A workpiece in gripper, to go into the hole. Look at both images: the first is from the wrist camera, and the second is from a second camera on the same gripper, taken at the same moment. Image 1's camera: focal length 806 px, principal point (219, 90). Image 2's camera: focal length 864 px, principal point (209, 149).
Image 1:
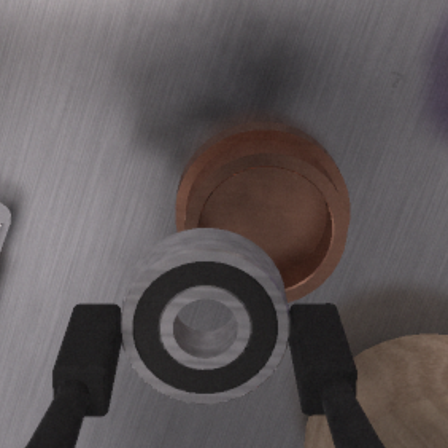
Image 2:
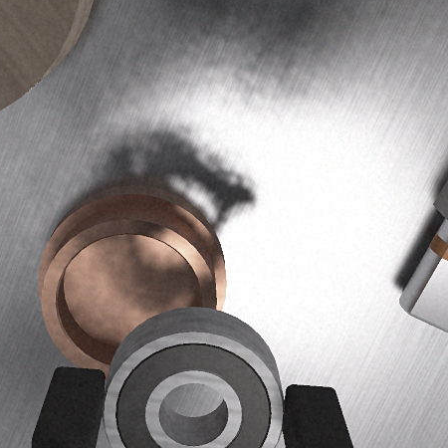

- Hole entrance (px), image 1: (266, 231)
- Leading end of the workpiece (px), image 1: (205, 303)
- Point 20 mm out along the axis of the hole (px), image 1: (275, 281)
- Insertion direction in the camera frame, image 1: [-0.02, -0.22, 0.97]
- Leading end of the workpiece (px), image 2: (193, 387)
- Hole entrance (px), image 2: (129, 303)
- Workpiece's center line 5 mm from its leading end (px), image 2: (193, 405)
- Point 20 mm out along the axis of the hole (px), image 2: (119, 357)
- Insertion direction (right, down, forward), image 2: [-0.02, -0.22, 0.97]
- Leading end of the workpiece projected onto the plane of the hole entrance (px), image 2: (193, 308)
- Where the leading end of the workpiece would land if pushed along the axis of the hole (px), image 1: (205, 231)
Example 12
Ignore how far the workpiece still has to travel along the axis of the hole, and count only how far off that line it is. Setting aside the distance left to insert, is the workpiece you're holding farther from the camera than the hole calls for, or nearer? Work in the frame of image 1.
Nearer
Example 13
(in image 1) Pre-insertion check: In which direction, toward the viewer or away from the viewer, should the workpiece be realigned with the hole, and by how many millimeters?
Away from the viewer, 1 mm
